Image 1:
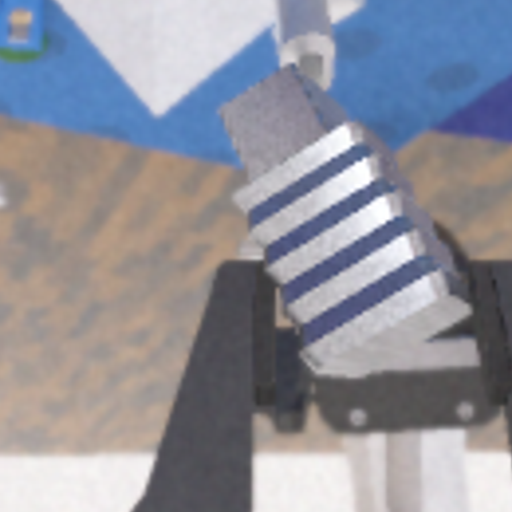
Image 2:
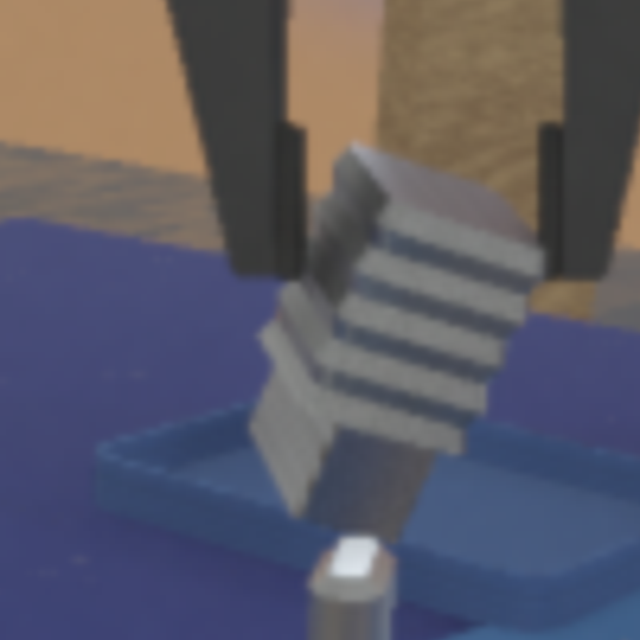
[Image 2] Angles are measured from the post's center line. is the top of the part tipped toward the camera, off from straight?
yes

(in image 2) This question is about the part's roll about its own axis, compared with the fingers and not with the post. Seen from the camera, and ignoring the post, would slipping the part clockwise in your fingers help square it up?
Yes

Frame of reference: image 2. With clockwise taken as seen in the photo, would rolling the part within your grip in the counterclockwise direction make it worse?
Yes

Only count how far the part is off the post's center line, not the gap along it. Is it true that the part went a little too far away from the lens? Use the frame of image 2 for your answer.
Yes

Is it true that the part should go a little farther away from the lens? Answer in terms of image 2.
No

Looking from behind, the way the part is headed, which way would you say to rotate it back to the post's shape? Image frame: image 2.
Clockwise.

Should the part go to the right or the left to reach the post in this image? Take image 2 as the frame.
The right

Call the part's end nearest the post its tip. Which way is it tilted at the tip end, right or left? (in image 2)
left

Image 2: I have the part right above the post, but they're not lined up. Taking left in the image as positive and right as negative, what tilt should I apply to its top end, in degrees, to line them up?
19°
